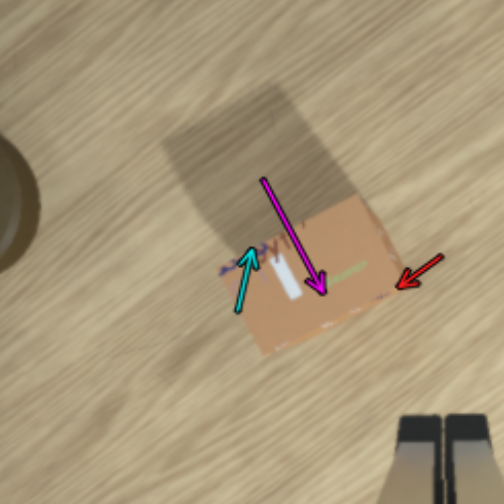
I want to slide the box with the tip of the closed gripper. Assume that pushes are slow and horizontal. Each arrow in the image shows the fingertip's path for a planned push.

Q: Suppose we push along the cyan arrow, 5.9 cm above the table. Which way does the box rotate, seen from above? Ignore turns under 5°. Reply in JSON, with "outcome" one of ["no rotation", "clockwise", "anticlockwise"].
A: {"outcome": "clockwise"}
